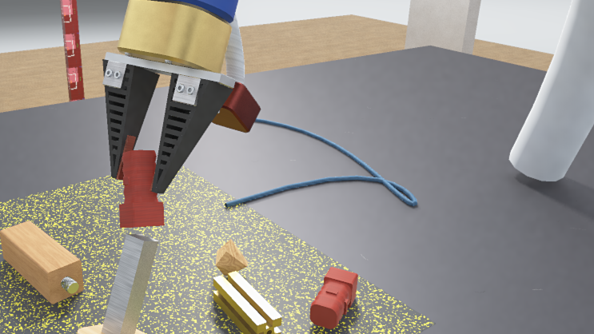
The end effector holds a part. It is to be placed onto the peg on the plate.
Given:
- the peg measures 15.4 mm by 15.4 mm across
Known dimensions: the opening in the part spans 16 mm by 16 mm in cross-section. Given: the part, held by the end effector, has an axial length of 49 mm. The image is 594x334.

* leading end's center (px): (142, 226)
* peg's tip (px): (142, 237)
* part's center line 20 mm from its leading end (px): (140, 196)
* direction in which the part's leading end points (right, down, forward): [0.05, 0.99, -0.10]
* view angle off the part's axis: 89.4°
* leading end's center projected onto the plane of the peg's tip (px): (139, 236)
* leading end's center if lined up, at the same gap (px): (145, 227)
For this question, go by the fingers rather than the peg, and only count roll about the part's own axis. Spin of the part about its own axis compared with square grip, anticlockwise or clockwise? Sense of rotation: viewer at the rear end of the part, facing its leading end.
clockwise
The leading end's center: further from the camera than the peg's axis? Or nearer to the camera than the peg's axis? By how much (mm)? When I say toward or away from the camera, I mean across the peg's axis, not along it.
Can't tell exactly from this view: probably between 6.0 mm nearer and 9.0 mm further. A closer look or another angle would help.
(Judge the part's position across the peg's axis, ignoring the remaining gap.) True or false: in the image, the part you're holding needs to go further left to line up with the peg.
False
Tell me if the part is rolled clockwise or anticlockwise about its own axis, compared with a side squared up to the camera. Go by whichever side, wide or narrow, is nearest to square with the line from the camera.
anticlockwise
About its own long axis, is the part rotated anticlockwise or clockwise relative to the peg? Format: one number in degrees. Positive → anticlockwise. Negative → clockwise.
-23.0
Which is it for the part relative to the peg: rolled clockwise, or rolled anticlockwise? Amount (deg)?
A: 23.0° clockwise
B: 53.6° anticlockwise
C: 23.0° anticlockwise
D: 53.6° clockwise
A
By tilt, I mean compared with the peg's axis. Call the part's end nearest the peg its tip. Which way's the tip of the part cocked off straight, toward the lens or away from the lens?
Toward
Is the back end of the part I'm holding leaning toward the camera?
No.
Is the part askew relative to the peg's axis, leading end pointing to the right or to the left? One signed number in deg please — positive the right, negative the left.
16.9
